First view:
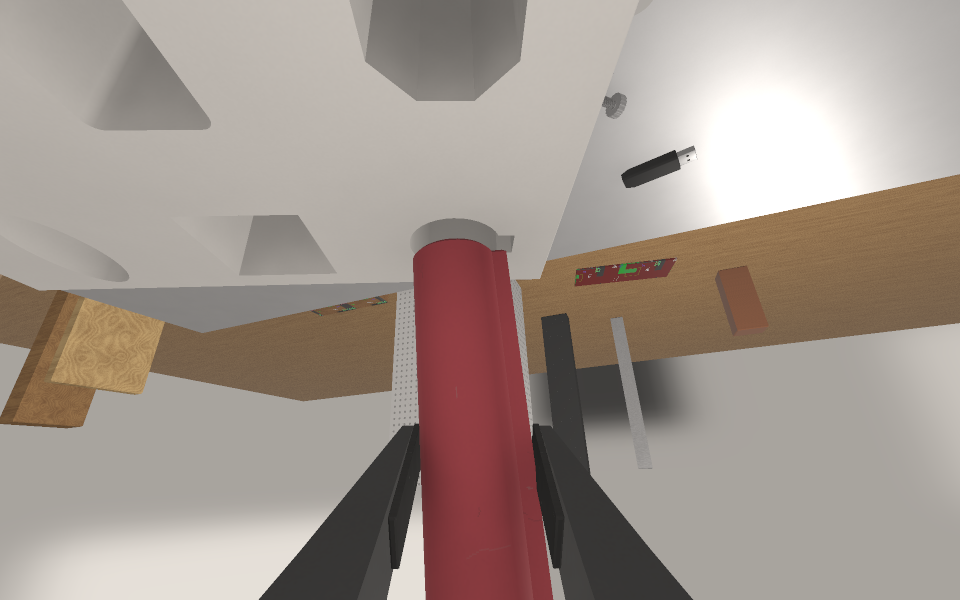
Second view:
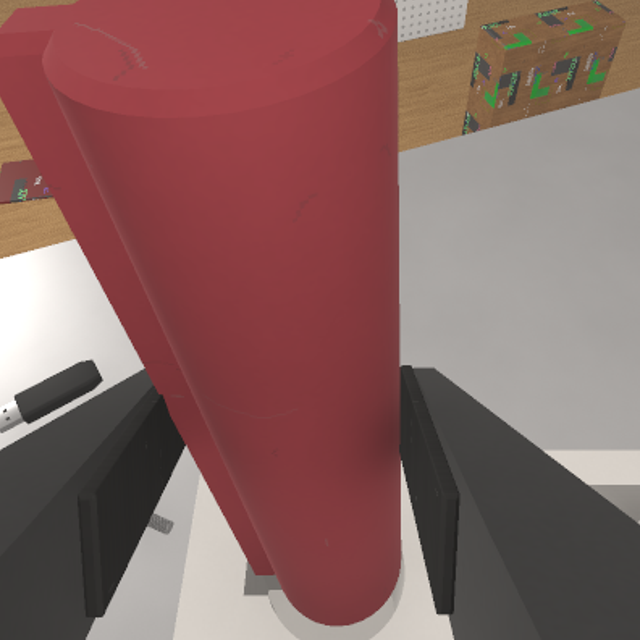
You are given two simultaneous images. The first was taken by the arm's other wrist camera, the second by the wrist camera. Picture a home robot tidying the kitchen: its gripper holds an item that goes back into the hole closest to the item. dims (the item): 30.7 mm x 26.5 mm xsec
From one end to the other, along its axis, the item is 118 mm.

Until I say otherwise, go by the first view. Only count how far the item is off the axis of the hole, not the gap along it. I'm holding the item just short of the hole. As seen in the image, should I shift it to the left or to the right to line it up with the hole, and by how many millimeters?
To the right, 0.9 mm

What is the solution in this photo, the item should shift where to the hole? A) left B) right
B

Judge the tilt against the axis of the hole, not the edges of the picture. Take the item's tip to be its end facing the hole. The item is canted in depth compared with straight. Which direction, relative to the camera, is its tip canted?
Toward the camera

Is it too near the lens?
No

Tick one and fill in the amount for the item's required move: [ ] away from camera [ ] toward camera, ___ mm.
Toward camera, 1.2 mm

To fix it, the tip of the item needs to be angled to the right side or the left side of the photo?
It needs to be angled to the right side.

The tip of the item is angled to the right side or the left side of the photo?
It is angled to the left side.

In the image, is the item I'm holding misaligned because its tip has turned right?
No
